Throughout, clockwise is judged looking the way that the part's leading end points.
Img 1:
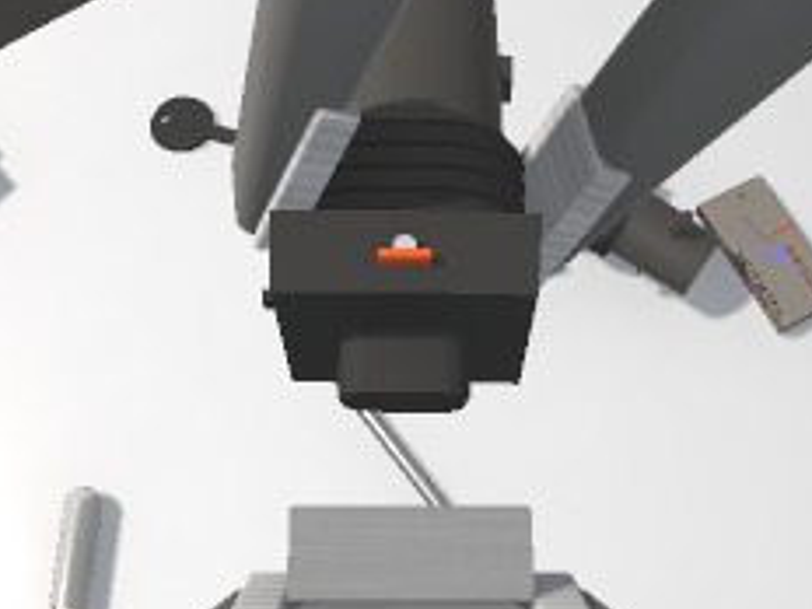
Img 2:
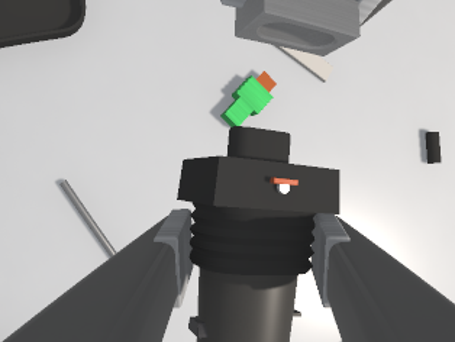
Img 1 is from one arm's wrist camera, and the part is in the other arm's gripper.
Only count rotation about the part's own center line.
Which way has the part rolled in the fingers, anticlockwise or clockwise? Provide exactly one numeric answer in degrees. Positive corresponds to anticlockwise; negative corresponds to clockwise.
-25
